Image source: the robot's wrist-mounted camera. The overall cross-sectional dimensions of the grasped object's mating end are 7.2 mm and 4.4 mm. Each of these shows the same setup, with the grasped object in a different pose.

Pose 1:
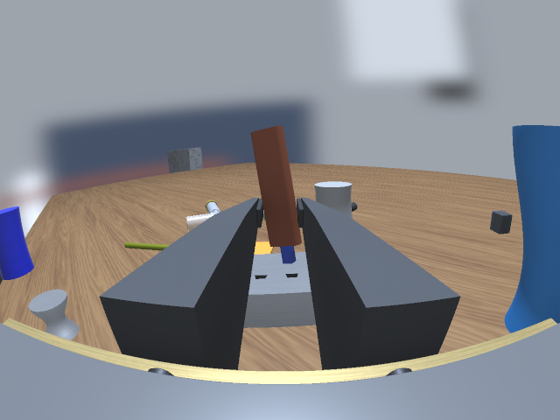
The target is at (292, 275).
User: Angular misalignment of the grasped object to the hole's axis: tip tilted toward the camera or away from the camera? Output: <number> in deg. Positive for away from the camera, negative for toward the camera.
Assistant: -6
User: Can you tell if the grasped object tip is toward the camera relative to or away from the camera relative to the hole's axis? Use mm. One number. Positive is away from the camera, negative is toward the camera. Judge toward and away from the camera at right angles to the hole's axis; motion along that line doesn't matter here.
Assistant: -2
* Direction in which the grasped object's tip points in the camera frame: [0.16, 0.98, 0.13]

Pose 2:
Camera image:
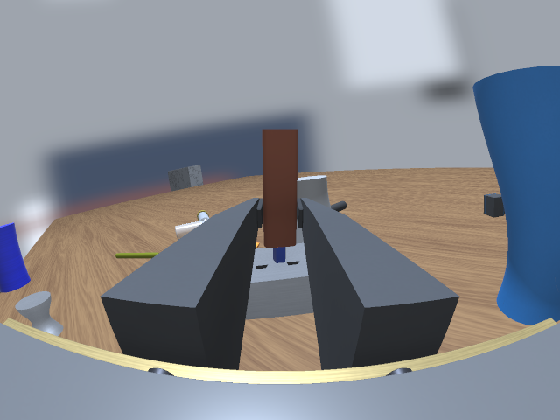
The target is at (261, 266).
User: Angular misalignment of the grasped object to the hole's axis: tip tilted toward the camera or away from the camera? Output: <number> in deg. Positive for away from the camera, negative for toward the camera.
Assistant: 7
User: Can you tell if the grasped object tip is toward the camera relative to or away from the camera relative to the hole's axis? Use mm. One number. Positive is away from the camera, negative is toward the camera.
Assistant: 2
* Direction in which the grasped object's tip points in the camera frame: [0.00, 0.96, 0.29]

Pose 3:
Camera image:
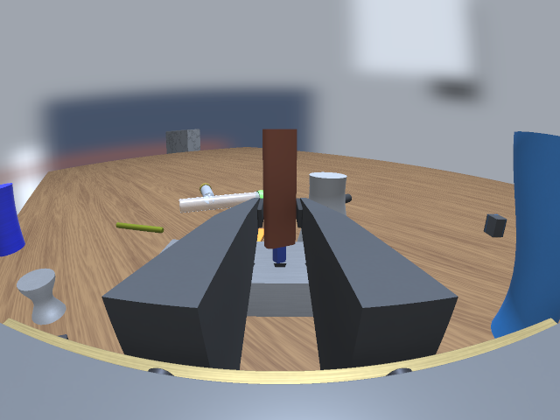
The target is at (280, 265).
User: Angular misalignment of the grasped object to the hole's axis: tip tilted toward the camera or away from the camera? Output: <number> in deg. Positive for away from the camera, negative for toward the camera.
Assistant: 0
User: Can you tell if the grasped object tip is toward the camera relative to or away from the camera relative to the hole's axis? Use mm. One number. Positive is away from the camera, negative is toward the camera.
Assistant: 1
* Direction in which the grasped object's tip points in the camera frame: [0.00, 0.96, 0.29]

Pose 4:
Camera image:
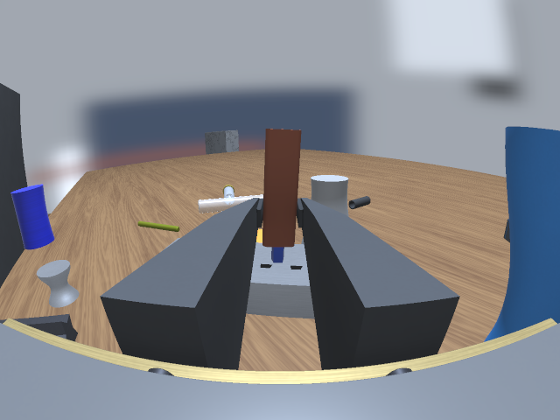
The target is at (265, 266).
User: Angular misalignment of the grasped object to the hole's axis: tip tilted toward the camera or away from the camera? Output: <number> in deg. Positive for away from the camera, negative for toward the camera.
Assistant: 1
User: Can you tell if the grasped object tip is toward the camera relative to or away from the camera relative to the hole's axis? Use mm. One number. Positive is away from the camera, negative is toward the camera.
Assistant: -4
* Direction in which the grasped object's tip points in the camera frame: [-0.04, 0.95, 0.30]

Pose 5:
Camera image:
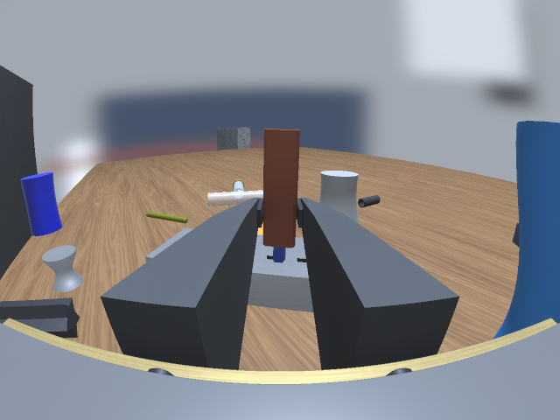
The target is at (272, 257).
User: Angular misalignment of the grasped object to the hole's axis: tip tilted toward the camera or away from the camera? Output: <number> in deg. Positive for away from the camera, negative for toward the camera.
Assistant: 2
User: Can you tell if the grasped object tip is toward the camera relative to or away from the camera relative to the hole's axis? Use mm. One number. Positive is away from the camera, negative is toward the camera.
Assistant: -4
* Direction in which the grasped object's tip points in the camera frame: [-0.02, 0.95, 0.32]

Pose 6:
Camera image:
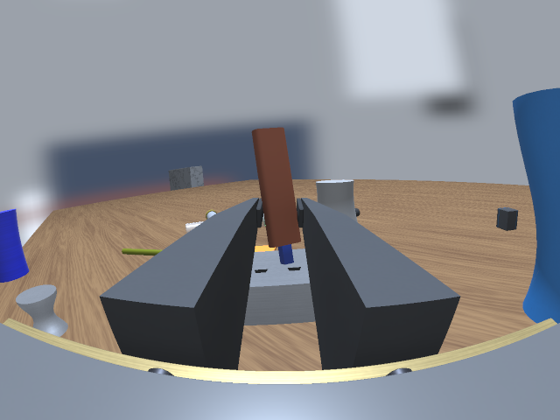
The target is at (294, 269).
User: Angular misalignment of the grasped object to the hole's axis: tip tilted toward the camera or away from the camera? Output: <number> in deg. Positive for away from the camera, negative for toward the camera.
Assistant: -8
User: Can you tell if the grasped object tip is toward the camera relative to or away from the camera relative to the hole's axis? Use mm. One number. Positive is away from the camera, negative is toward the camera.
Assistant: 2
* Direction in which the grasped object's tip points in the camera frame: [0.15, 0.99, 0.03]

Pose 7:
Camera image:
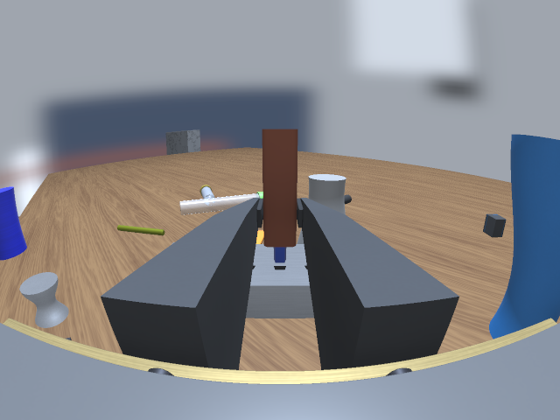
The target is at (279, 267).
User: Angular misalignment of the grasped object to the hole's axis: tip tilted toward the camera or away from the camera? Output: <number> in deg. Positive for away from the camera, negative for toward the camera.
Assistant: 0
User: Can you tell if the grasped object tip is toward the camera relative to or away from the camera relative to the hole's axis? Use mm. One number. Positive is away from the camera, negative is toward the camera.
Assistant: 0
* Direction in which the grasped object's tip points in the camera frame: [0.00, 0.96, 0.29]

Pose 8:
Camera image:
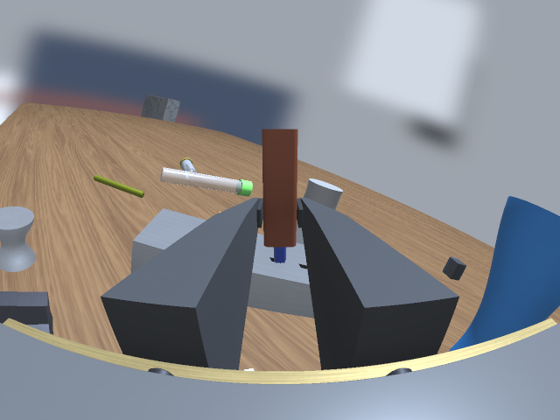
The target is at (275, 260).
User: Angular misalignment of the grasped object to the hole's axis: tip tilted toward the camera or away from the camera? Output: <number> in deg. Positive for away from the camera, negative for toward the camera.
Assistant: 3
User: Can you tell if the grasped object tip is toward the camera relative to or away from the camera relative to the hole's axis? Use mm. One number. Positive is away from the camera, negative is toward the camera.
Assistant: -2
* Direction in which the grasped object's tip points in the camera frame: [0.00, 0.96, 0.29]
